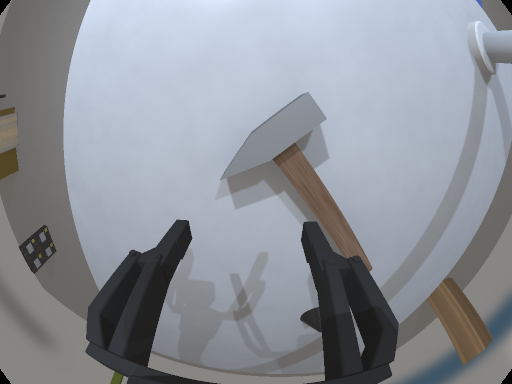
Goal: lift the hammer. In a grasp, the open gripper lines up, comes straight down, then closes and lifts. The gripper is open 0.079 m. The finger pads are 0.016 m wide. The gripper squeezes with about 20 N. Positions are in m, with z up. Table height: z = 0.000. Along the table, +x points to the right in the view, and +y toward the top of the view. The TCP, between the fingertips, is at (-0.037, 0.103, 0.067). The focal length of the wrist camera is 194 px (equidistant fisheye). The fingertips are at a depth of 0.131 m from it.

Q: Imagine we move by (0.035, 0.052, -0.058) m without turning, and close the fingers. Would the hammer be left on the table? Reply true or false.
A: true

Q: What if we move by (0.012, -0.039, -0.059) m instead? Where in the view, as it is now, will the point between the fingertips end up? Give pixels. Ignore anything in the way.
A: (261, 229)

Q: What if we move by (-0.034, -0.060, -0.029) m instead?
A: (215, 261)

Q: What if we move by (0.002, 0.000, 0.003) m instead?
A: (247, 233)

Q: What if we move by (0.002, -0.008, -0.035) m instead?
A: (251, 215)

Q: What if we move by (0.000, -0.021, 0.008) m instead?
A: (245, 261)

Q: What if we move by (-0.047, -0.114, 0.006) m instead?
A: (204, 316)

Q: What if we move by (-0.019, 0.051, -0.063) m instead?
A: (228, 141)

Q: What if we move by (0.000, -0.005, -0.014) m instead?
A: (246, 225)
